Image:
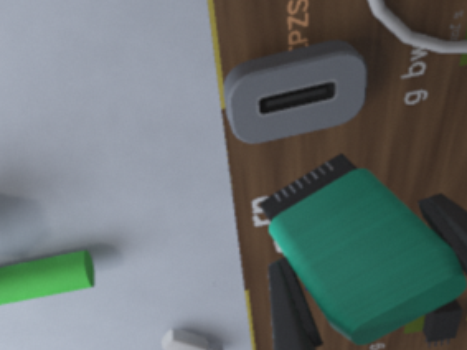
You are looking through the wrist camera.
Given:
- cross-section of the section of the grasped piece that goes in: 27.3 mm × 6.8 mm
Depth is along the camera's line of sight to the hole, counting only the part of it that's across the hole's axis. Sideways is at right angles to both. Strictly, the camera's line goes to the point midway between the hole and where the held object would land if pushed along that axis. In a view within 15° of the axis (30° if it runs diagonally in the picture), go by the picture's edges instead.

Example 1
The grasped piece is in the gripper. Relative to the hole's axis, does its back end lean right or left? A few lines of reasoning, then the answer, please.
Tip at [302, 184]
30 mm back along its center line: [361, 255]
If it were straight, that would be at [339, 260]
The difference has a component of 21.9 px right
At about 4.35 px/mm, that's 21.9 / 4.35 = 5.0 mm
Its back end leans asin(5.0 / 30) = 10° that way, so its tip points left
Answer: Right

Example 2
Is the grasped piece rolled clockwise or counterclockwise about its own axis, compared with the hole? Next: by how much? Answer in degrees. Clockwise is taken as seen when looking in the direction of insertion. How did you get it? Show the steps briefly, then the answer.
Across its tip, its midline runs from [261, 209] to [345, 159]
Matched to the hole, that would run from [258, 200] to [347, 169]
So it's rolled about 18° counterclockwise
Answer: Counterclockwise, 18 degrees

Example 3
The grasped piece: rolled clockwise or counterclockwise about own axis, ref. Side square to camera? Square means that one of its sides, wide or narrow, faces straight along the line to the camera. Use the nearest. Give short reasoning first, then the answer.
Across its tip, its midline runs from [261, 209] to [345, 159]
Square to the camera, that would run from [264, 213] to [343, 154]
So it's rolled about 9° clockwise
Answer: Clockwise

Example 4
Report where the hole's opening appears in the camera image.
[296, 98]

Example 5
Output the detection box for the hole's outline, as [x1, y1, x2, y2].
[258, 81, 335, 114]

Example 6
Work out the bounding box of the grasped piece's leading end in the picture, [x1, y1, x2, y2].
[257, 151, 348, 216]

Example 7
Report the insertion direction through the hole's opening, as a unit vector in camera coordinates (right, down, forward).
[-0.03, -0.64, 0.77]

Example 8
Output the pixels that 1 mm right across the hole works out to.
2.9

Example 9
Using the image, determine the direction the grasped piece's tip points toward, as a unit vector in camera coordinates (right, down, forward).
[-0.21, -0.59, 0.78]

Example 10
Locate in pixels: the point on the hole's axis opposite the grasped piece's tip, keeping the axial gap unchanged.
[347, 182]

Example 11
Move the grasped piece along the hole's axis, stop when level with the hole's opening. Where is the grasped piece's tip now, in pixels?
[262, 100]
